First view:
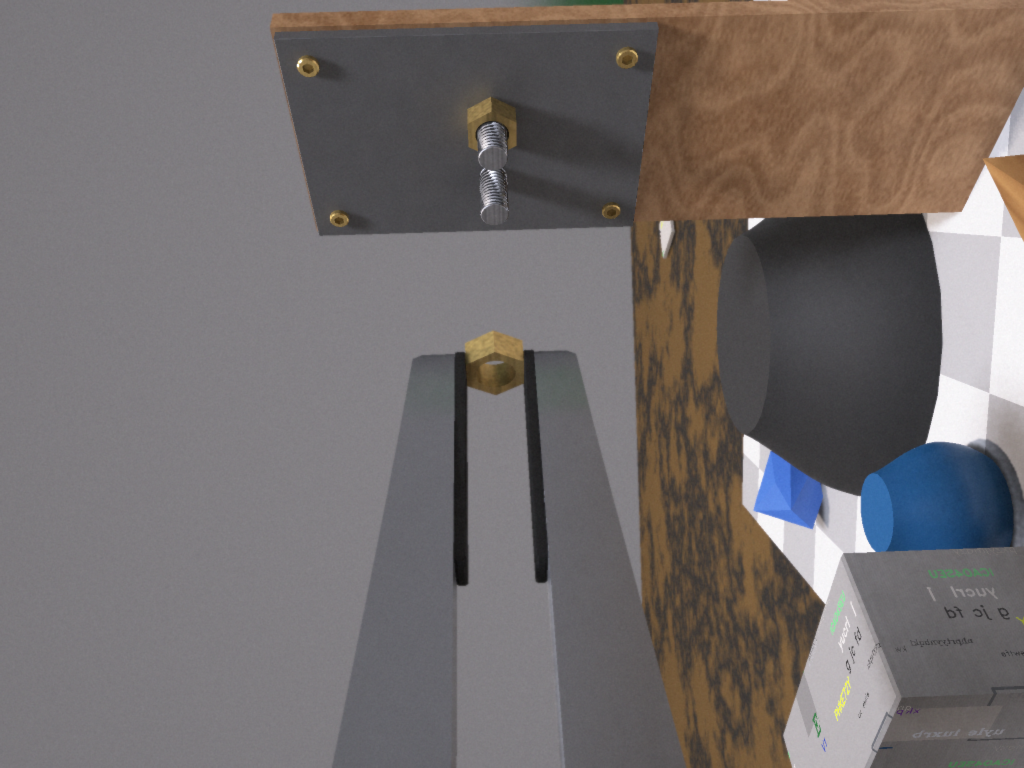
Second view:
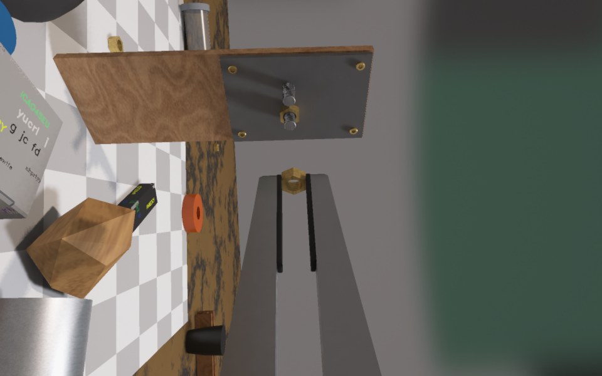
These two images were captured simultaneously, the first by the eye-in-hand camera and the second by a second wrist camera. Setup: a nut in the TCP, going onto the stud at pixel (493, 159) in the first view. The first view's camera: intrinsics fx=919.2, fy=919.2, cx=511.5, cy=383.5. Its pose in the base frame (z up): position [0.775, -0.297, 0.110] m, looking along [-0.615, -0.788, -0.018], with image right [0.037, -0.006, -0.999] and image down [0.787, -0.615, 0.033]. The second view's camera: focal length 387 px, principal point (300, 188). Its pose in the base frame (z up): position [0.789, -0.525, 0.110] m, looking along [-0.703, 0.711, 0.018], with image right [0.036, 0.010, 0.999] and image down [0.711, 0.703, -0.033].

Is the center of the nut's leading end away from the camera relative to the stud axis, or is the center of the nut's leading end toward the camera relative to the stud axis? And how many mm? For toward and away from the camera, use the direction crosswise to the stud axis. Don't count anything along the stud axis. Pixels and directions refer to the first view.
away, 6 mm

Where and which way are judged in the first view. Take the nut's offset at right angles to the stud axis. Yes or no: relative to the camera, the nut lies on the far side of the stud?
Yes

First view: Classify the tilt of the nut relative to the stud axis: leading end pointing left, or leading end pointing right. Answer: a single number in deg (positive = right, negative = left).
-1

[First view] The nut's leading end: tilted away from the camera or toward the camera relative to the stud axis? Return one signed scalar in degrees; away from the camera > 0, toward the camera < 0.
+2

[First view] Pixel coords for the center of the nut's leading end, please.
(493, 351)

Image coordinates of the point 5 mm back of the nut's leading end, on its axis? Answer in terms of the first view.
(495, 373)

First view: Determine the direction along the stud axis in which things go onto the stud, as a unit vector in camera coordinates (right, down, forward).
[-0.04, -0.79, 0.62]

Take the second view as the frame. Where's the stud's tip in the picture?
(289, 126)

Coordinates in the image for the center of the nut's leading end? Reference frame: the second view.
(293, 176)

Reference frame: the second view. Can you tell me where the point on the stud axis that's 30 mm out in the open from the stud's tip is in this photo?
(291, 166)

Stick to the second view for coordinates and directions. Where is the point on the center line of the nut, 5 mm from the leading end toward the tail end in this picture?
(293, 185)

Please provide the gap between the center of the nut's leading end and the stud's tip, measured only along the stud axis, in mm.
43 mm

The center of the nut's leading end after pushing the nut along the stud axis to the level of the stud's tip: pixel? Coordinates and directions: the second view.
(291, 115)

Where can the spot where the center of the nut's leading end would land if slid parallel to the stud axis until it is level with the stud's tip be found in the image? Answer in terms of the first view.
(488, 185)

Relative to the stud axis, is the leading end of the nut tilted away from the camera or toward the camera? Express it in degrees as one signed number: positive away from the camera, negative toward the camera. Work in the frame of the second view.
-2
